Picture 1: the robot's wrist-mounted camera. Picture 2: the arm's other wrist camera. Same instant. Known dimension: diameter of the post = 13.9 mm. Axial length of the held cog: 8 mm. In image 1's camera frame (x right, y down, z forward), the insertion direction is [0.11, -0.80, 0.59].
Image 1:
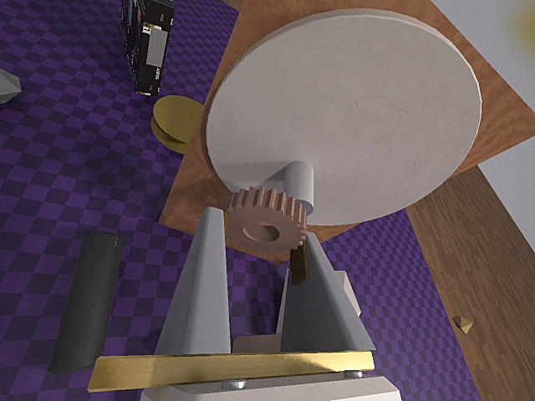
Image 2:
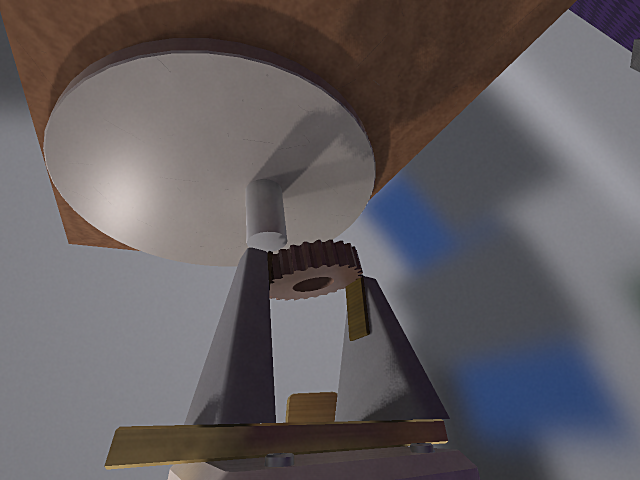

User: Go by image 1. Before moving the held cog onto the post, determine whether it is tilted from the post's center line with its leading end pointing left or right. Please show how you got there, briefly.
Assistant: Leading end at [264, 215]
10 mm back along its center line: [260, 236]
If it were straight, that would be at [261, 237]
The difference has a component of 1.1 px left
At about 2.6 px/mm, that's 1.1 / 2.6 = 0.4 mm
Its tail end leans asin(0.4 / 10) = 2° that way, so its leading end points right
So: right

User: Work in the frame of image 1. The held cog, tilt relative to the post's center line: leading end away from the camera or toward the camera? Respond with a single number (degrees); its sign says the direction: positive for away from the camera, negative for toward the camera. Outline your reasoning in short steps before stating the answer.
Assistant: If it were straight, the held cog would be seen about 58° from end-on
It's seen about 54° from end-on
Its tail end leans 58 - 54 = 4° toward the camera, so its leading end points away from the camera
So: 4

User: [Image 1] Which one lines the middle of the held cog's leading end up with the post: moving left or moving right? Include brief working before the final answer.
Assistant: Leading end at [264, 215], post at [297, 208]
Gap along the axis ≈ 7.8 mm
Pushed straight on, it lands at [266, 200]
Its miss has a component of 31.2 px left
Scale that way ≈ 2.31 px/mm
Offset = 31.2 / 2.31 = 13.5 mm
So: right

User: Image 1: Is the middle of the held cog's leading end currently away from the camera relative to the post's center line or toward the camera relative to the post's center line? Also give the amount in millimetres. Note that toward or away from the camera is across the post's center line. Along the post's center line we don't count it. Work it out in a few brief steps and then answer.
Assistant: Image 1: leading end at [264, 215], post at [297, 208]
Image 2: leading end at [309, 262], post at [267, 242]
Let g be the gap along the axis, d the offset away from image 1's camera, and s the offset to the right in image 1
s ≈ -13.5 mm
In image 1 it looks 3.4 mm out along the axis: 0.82 g + 0.57 d + 0.04 s = 3.4
In image 2 it looks 8.0 mm out along the axis: 0.86 g - 0.5 d + 0.06 s = 8.0
Solving: g = 7.8 mm, d = -4.3 mm
So: toward, 4.3 mm
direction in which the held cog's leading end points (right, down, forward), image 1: [0.16, -0.76, 0.64]
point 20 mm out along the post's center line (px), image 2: [271, 297]
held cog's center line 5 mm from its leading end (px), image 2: [311, 275]
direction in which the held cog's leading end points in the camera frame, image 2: [-0.19, -0.88, 0.43]
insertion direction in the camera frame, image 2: [-0.15, -0.86, 0.49]
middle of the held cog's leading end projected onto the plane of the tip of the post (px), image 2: [306, 243]

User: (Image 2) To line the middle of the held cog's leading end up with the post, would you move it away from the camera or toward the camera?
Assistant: toward

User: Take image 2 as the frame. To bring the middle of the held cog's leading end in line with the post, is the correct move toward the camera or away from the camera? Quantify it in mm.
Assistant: toward, 3.6 mm
